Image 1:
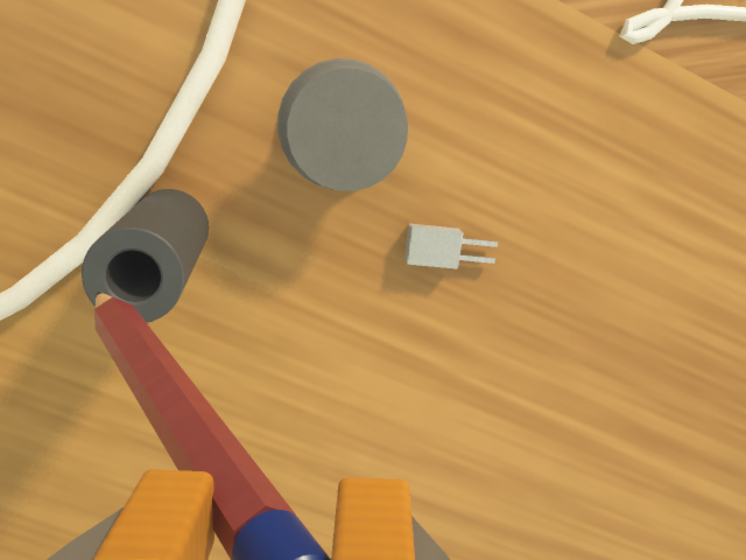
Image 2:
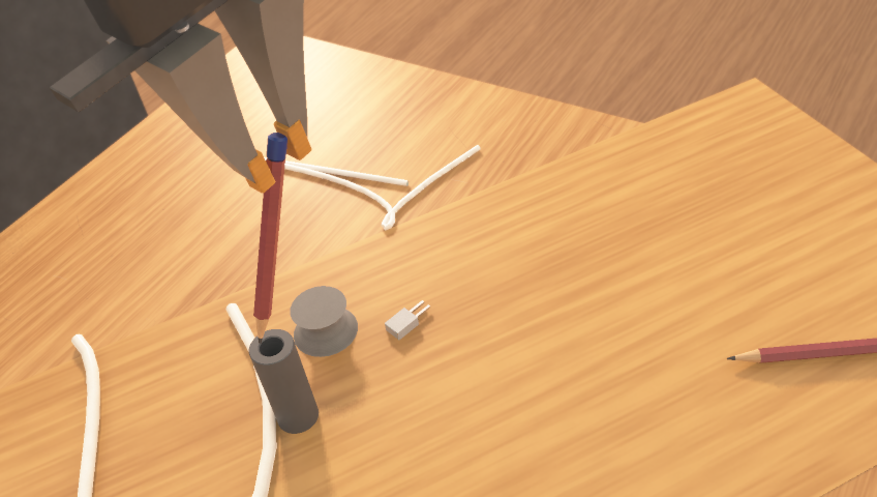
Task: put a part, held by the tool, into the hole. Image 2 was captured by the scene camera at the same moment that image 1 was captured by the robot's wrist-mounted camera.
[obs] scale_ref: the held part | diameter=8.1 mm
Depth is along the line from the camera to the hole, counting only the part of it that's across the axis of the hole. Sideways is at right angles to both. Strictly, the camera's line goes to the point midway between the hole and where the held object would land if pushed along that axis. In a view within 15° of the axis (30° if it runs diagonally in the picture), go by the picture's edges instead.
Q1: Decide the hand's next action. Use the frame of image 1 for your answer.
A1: Swing the part's back end 23° to the left and 2° toward the top of the picture, pivoting on its leading end. Move the part 5.6 mm to the right and 1.3 mm toward the top of the picture. Then guide it straight in.
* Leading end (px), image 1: (98, 293)
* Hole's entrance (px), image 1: (133, 277)
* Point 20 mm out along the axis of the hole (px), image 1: (113, 303)
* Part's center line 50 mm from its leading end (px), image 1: (159, 383)
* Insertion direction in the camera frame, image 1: [-0.11, -0.26, 0.96]
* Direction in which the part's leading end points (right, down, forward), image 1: [-0.48, -0.26, 0.84]
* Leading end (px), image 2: (259, 343)
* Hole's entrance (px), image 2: (271, 346)
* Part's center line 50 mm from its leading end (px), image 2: (267, 251)
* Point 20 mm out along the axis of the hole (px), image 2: (260, 318)
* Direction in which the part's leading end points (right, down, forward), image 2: [-0.16, 0.87, 0.47]
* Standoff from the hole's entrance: 8.4 mm
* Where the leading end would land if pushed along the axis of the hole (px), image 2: (264, 355)
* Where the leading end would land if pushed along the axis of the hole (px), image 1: (107, 283)
